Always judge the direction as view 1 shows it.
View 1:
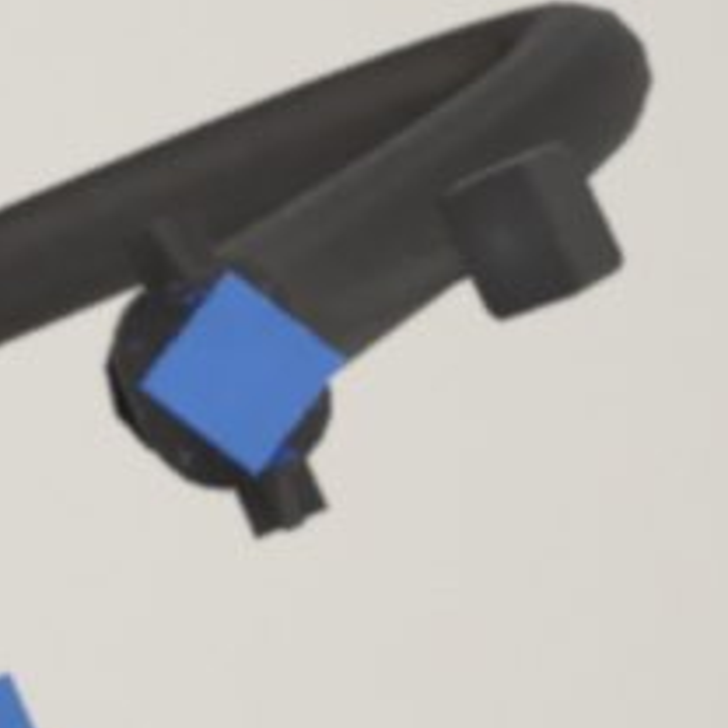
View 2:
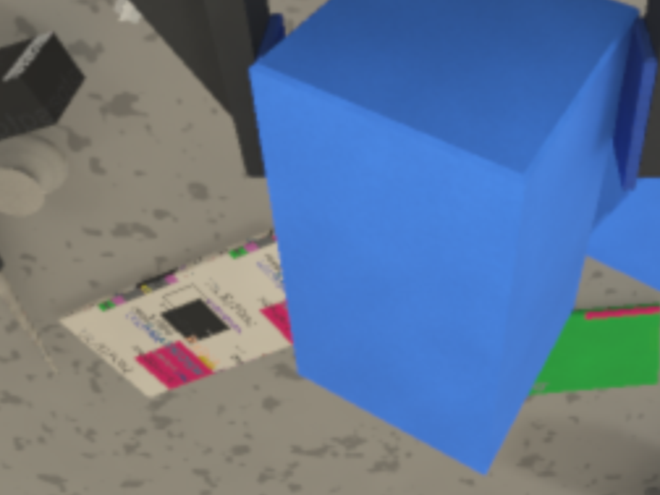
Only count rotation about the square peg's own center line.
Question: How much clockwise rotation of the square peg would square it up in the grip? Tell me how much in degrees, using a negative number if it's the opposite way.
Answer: 29
